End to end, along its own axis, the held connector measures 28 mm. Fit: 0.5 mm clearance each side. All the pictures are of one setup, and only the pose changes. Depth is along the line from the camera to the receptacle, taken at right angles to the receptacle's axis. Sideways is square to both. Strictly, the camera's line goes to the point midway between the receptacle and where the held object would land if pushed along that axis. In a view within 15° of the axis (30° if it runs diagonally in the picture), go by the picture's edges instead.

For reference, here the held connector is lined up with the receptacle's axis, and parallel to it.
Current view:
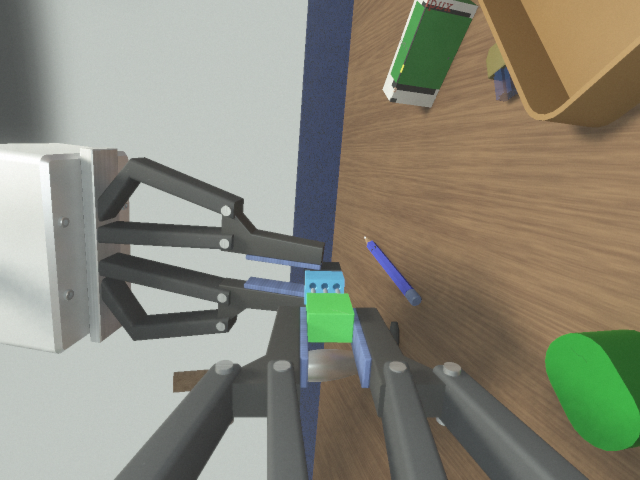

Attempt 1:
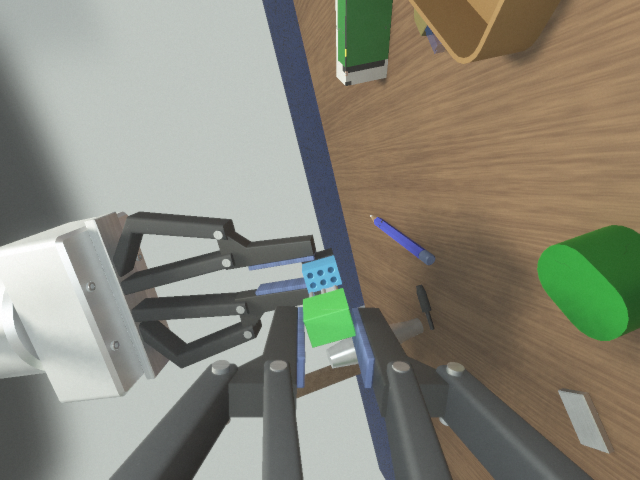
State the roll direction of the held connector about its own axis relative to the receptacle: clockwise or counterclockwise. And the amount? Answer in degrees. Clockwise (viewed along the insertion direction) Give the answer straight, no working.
0°
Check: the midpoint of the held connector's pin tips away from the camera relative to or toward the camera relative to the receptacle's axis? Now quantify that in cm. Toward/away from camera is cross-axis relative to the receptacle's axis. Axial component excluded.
0.0 cm
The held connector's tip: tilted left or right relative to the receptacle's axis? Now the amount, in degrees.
0°
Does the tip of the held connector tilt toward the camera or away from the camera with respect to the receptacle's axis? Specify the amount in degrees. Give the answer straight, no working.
0°
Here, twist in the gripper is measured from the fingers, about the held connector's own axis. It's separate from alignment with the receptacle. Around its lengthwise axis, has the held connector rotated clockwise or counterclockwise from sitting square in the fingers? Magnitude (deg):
Counterclockwise, 18°

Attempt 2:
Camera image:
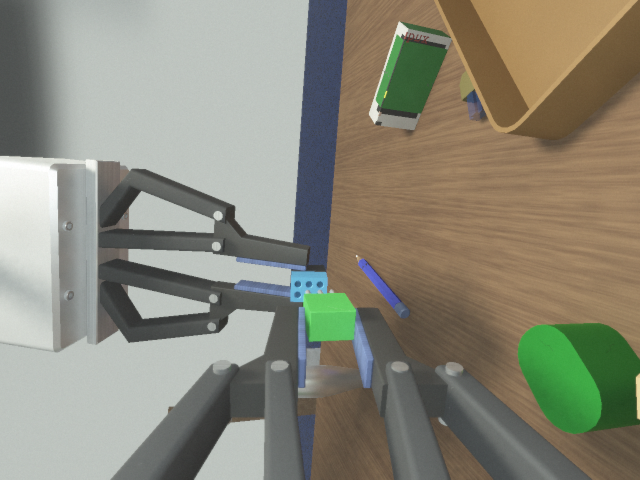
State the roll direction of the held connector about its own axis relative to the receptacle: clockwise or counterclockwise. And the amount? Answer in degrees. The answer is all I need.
0°
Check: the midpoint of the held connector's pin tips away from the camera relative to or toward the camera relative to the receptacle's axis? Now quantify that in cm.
Toward, 0.1 cm
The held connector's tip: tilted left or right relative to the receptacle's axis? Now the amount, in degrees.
Left, 6°
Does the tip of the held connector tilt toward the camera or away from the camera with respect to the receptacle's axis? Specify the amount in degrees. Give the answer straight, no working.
Toward, 3°
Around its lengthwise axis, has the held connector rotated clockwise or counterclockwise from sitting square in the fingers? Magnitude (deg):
0°

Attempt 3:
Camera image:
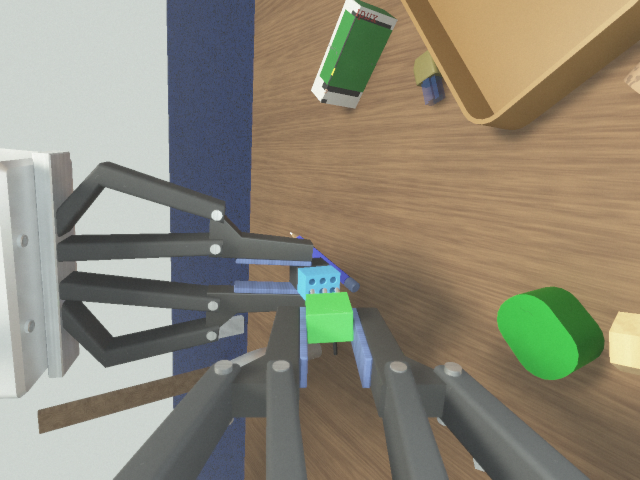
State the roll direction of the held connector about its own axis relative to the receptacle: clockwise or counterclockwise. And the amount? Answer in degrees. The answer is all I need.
Counterclockwise, 5°
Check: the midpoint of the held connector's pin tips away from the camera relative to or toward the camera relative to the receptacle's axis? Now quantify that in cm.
Toward, 0.3 cm
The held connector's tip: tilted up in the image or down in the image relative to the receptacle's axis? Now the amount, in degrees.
Up, 13°
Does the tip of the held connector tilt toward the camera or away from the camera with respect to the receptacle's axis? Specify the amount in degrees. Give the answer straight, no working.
Away, 13°
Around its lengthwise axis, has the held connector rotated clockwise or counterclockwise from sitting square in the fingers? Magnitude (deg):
Counterclockwise, 5°
